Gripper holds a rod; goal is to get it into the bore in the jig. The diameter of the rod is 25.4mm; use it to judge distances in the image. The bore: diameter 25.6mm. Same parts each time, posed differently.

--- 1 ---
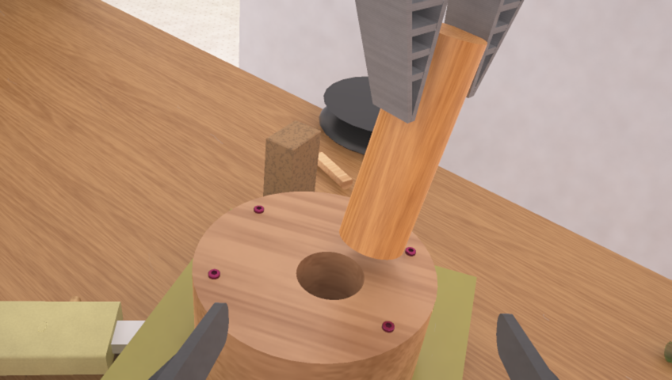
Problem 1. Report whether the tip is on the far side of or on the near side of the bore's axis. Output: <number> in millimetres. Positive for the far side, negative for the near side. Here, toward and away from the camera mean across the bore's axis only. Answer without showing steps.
10.5
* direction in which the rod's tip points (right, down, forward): [-0.28, 0.86, 0.43]

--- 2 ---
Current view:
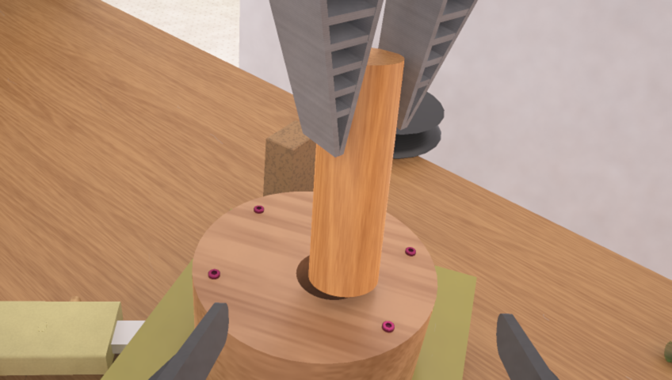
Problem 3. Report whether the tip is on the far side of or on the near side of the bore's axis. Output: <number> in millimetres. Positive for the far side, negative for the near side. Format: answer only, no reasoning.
-3.8
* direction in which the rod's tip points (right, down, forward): [-0.07, 0.90, 0.43]
